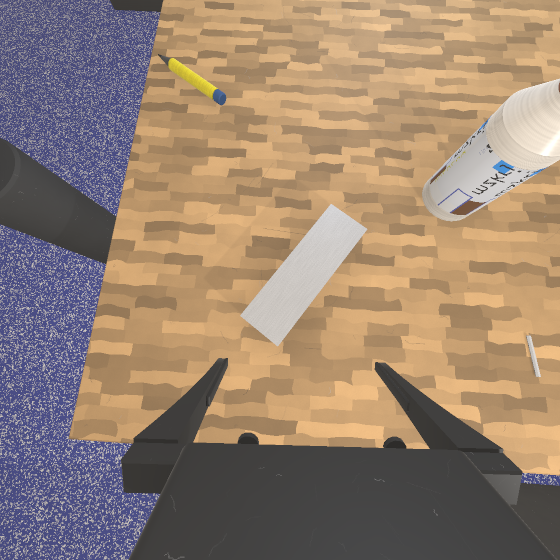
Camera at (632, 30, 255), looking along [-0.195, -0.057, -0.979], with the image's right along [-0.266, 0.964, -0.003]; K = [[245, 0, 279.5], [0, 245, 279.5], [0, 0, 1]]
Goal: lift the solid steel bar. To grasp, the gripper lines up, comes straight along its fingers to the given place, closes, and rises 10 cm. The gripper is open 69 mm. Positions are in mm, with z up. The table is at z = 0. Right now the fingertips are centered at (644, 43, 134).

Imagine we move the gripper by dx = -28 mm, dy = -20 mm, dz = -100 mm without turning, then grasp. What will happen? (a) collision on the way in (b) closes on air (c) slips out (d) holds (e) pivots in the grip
b

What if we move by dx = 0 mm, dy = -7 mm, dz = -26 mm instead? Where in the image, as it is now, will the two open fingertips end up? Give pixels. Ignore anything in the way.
(226, 353) and (346, 356)

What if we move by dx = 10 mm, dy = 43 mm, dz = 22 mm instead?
(317, 427) and (507, 433)

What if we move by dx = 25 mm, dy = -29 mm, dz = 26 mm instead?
(114, 419) and (307, 424)

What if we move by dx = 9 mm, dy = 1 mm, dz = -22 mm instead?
(234, 373) and (358, 376)

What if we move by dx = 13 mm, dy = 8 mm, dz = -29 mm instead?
(245, 382) and (365, 386)

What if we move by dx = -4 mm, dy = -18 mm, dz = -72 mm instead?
(227, 338) and (317, 341)

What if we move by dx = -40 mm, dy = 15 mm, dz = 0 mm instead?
(281, 289) and (420, 292)

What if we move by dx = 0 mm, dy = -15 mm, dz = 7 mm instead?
(193, 354) and (346, 358)
